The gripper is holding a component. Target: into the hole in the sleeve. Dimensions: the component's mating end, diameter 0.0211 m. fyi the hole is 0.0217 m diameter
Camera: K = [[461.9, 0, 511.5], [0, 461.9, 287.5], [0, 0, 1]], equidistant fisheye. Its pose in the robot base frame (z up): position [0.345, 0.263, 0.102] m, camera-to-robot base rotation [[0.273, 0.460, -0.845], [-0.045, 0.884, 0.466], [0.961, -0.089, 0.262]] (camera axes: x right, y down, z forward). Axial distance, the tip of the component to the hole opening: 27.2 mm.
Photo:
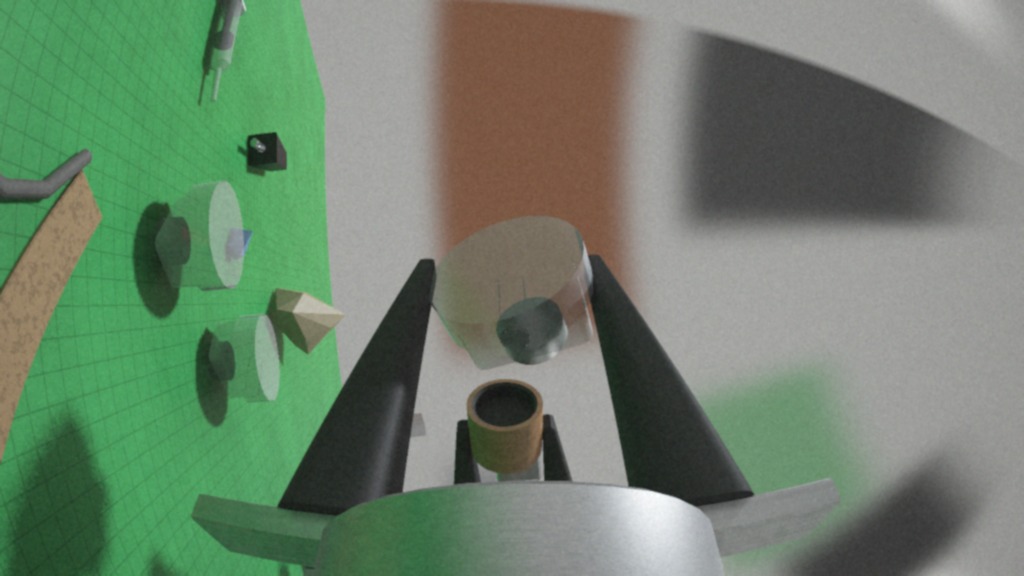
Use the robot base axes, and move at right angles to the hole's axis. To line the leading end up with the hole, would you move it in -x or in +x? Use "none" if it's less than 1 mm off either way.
-x
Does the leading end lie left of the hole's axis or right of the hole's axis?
right
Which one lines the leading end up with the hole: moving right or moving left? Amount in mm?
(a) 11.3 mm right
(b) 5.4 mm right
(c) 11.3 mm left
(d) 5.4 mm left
c
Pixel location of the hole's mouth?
(504, 403)
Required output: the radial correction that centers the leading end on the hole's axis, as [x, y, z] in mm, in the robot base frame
[-2.8, 0.8, -10.9]
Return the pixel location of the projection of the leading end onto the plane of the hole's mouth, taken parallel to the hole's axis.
(536, 402)
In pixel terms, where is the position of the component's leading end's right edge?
(566, 333)
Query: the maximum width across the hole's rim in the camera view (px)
60 px
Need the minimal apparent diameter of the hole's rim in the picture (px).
41 px
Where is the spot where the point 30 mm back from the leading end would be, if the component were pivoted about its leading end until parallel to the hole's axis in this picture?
(537, 256)
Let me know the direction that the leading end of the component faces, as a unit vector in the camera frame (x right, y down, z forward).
[0.32, 0.73, 0.60]
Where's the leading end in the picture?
(536, 340)
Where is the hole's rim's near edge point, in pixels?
(504, 424)
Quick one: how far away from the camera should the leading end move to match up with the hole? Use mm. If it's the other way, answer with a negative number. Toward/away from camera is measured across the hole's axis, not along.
-0.4
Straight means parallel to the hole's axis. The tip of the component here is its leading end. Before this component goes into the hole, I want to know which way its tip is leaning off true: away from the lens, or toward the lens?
Away from the lens
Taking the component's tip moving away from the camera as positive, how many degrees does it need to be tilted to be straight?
-10°
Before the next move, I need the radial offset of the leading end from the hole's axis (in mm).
11.3 mm
